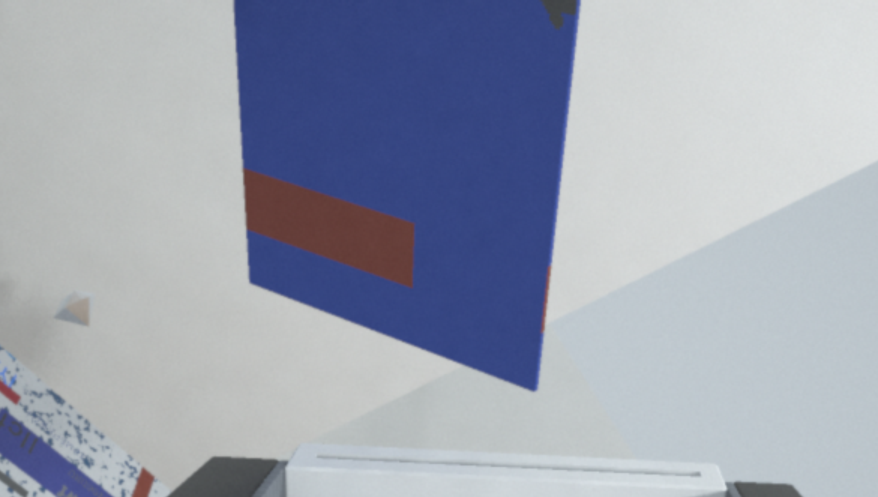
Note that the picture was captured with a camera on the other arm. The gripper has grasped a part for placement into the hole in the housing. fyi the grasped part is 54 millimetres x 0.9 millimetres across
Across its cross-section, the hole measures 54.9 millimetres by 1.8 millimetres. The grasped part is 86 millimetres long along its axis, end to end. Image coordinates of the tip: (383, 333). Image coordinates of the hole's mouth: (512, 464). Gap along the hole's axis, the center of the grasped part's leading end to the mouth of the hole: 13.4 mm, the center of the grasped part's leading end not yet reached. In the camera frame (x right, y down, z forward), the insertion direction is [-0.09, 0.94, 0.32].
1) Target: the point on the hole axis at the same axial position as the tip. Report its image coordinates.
(517, 377)
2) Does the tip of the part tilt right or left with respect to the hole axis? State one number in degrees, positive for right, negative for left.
-1
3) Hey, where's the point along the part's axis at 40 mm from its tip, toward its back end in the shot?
(389, 62)
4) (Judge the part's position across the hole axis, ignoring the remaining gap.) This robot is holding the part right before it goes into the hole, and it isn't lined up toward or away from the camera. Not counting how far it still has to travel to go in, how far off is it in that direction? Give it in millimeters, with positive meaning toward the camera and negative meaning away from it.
-16.9 mm
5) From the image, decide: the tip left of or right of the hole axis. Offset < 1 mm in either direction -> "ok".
Left
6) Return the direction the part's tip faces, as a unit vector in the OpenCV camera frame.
[-0.13, 0.88, 0.46]
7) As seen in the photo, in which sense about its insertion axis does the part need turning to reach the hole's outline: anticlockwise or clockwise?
anticlockwise
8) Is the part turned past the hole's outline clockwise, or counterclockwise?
clockwise
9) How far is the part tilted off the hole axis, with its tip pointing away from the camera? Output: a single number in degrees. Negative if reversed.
9
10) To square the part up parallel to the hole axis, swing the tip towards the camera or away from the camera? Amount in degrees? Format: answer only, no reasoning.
Towards, 9°
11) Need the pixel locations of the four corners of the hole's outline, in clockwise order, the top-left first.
(321, 452), (695, 471), (697, 476), (318, 458)
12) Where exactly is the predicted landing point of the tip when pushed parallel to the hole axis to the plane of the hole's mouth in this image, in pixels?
(383, 415)
